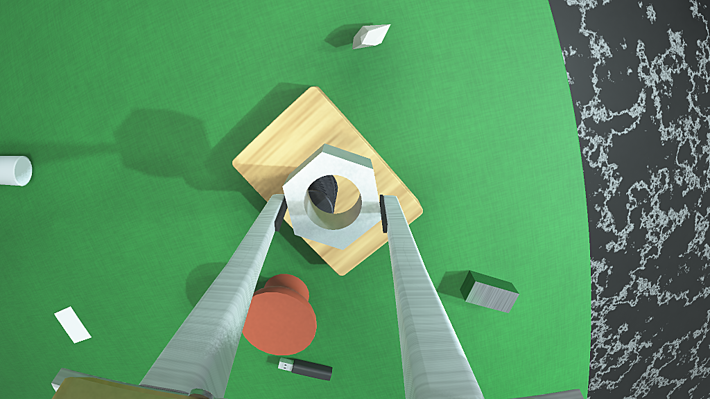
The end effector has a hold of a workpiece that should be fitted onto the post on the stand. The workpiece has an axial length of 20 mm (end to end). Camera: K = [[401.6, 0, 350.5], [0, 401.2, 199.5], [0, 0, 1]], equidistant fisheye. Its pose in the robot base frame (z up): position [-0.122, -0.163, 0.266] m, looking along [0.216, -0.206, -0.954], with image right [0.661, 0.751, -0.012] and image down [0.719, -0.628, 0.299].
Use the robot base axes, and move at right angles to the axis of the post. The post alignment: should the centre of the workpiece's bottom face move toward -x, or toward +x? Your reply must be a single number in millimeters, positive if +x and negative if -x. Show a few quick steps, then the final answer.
Move to the right ≈ -8.1 mm, along [0.84, 0.55, 0.00]
Move away from the viewer ≈ 20.0 mm, along [0.55, -0.84, 0.00]
x: -8.1 × 0.84 + 20.0 × 0.55 = 4.2 mm
Answer: 4.2
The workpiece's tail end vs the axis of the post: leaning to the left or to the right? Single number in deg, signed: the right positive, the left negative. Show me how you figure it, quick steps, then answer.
Leading end at (334, 189)
20 mm back along its center line: (332, 202)
If it were straight, that would be at (331, 202)
The difference has a component of 1.2 px to the right
At about 2.38 px/mm, that's 1.2 / 2.38 = 0.5 mm
Its tail end leans asin(0.5 / 20) = 1° that way, so its leading end points to the left
Answer: 1
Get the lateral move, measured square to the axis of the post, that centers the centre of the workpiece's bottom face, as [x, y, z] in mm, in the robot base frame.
[4.1, -21.2, 0.0]
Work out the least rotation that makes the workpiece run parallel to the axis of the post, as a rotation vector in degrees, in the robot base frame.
[1, -1, 0]
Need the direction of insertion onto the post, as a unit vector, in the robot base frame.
[0.00, 0.00, -1.00]
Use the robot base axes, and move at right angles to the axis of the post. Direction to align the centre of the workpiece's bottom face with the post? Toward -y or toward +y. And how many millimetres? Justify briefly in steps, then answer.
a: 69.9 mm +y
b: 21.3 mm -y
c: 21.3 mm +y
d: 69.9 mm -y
Move to the right ≈ -8.1 mm, along [0.84, 0.55, 0.00]
Move away from the viewer ≈ 20.0 mm, along [0.55, -0.84, 0.00]
y: -8.1 × 0.55 + 20.0 × -0.84 = -21.3 mm
Answer: b
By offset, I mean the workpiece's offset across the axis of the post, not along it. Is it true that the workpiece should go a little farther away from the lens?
Yes
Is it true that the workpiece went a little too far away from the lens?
No
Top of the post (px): (311, 211)
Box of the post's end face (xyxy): [290, 191, 331, 230]
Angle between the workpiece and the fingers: 6 degrees
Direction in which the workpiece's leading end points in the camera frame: [-0.01, -0.31, 0.95]
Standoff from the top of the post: 17.0 mm
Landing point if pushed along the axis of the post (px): (336, 180)
